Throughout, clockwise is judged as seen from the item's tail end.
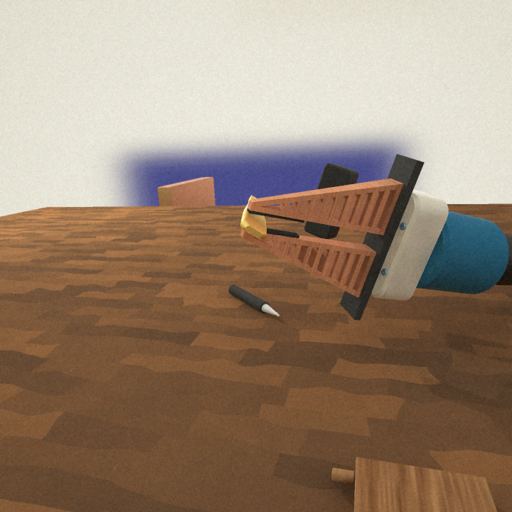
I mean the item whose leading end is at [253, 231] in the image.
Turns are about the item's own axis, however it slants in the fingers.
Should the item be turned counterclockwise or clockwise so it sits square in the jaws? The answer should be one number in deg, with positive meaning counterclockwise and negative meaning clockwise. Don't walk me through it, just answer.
-17

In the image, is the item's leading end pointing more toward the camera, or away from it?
toward

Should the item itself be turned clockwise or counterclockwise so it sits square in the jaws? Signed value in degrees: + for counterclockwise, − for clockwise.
-17
